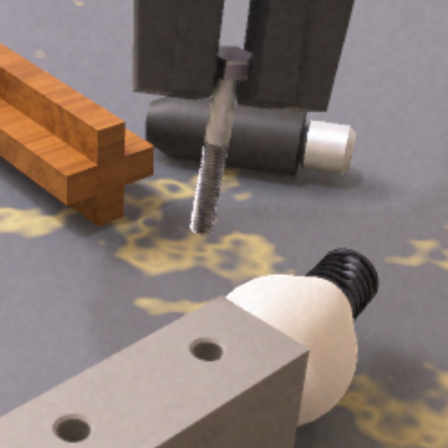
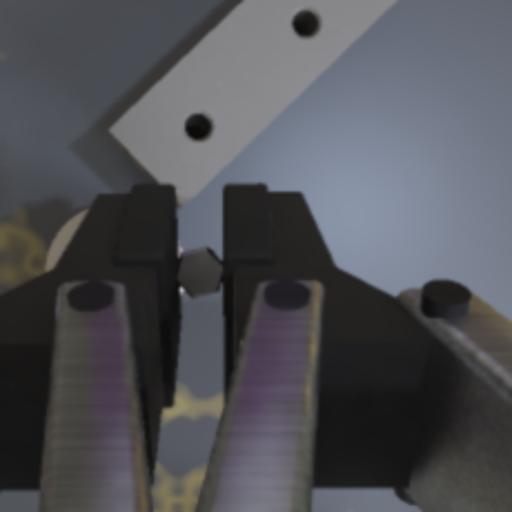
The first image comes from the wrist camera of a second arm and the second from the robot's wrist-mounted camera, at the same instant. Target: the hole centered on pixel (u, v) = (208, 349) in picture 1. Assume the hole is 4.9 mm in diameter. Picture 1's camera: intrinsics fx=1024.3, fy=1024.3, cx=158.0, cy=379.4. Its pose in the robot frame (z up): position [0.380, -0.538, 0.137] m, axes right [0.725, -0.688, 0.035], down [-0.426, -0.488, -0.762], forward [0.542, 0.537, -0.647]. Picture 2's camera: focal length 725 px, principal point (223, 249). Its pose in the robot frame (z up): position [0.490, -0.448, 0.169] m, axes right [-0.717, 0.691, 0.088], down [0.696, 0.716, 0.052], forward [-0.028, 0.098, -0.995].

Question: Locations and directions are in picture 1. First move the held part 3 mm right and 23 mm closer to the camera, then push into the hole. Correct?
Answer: Not yet. Tilt the held part's top 5 degrees left, pivoting on its lower end. Then make that move, and slide it straight in.
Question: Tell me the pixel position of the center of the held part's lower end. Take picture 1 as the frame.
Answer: (201, 229)
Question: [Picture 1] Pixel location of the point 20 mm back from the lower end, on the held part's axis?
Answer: (220, 121)
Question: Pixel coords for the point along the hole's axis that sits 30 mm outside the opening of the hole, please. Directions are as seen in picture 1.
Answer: (222, 178)
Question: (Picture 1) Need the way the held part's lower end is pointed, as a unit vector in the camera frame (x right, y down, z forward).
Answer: [-0.12, 0.76, 0.64]
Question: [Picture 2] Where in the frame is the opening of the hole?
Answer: (197, 126)
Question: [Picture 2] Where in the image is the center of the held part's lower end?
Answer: (205, 257)
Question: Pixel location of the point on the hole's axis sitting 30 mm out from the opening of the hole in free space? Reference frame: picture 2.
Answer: (209, 101)
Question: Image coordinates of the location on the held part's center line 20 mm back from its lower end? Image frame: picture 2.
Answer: (202, 266)
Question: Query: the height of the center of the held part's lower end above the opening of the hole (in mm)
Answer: 7
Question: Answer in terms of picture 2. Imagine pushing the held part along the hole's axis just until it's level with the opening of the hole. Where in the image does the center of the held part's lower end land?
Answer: (203, 255)
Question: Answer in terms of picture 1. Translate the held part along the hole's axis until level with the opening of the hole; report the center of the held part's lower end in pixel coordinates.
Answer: (198, 264)
